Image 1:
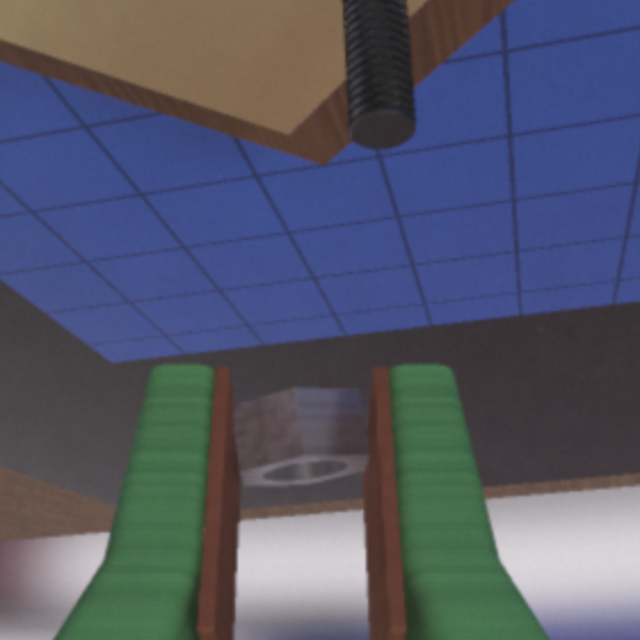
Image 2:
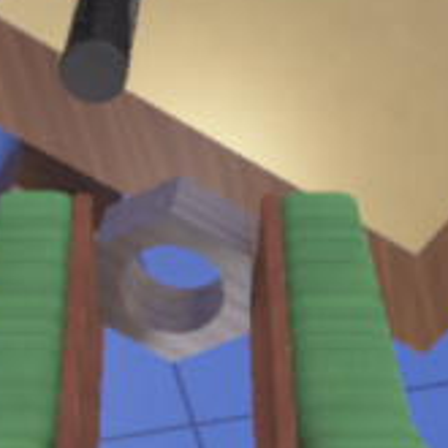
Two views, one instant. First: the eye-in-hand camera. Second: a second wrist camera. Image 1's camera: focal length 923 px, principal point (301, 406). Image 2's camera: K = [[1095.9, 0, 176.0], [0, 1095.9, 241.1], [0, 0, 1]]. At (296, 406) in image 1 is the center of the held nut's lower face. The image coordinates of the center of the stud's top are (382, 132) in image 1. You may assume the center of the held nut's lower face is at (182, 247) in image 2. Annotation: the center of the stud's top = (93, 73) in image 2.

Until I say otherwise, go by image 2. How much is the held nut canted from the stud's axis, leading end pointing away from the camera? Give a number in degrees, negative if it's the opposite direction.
1
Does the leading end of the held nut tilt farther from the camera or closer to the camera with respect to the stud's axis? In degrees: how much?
farther, 1°
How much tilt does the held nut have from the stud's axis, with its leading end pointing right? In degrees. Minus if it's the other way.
6
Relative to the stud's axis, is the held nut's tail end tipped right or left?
left
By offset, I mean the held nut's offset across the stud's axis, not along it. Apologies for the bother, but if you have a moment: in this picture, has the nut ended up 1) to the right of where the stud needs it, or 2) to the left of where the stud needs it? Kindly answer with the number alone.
1
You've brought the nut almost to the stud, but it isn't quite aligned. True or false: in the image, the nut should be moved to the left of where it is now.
True
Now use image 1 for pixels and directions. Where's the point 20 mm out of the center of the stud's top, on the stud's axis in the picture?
(392, 292)
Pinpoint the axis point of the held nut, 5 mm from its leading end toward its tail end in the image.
(303, 453)
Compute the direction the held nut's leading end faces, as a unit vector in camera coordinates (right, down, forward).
[-0.13, -0.96, 0.26]
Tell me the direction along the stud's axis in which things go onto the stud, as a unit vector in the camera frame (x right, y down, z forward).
[-0.03, -0.95, 0.30]
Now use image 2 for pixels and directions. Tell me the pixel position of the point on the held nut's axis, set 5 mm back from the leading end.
(174, 278)
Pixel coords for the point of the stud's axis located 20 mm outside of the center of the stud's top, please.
(74, 162)
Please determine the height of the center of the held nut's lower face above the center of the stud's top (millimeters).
32.9 mm
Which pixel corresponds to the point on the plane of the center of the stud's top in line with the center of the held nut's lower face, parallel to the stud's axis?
(189, 82)
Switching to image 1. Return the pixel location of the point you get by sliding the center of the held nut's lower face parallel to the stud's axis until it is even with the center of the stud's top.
(289, 129)
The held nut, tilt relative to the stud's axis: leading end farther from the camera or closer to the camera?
closer
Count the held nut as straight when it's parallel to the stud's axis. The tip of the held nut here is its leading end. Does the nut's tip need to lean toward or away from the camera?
It needs to lean away from the camera.
